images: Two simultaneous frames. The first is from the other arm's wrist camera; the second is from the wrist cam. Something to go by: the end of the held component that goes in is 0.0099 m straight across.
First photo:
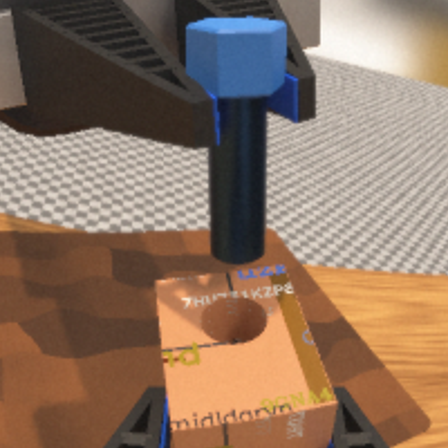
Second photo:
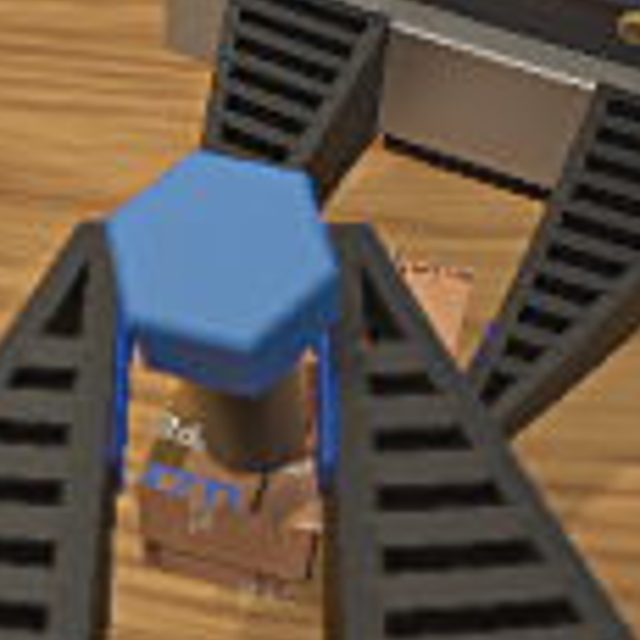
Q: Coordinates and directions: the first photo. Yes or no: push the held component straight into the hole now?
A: No. Swing the held component's tail end 9° towards the camera, pivoting on its tip. Move the held component 1.1 mm left and 8.1 mm towards the camera. Then slide it straight in.
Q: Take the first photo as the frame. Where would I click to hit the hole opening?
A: (233, 319)
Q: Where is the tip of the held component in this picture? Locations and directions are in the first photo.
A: (237, 253)
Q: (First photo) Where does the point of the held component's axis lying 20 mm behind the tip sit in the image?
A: (237, 150)
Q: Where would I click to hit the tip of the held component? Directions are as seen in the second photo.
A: (255, 430)
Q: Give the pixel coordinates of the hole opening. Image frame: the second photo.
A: (299, 409)
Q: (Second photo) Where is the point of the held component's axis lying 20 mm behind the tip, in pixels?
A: (240, 355)
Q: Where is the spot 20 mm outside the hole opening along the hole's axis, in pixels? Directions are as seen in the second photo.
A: (311, 311)
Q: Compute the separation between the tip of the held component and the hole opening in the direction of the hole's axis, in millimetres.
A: 8.9
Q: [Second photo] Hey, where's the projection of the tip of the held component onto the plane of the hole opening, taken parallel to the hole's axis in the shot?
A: (252, 468)
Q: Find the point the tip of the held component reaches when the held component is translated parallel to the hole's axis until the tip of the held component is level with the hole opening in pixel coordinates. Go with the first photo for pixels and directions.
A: (239, 288)
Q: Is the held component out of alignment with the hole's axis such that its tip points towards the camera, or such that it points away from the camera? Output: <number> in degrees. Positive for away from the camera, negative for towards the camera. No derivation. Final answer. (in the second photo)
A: 8
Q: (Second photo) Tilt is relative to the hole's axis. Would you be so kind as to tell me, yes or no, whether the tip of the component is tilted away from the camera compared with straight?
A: Yes
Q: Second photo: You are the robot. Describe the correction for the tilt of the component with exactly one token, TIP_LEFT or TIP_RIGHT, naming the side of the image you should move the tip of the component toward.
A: TIP_LEFT
